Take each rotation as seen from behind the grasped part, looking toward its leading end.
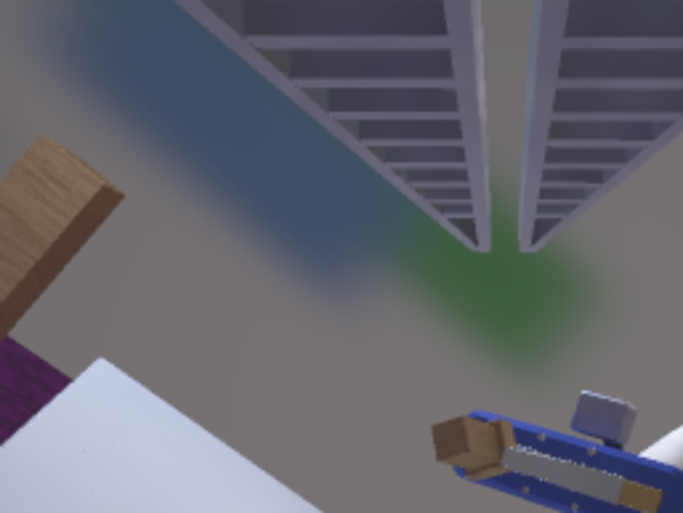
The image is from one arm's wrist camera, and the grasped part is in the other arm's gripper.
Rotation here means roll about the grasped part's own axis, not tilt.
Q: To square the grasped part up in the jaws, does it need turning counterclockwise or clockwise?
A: counterclockwise
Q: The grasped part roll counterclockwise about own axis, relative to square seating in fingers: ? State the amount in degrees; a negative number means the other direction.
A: -31
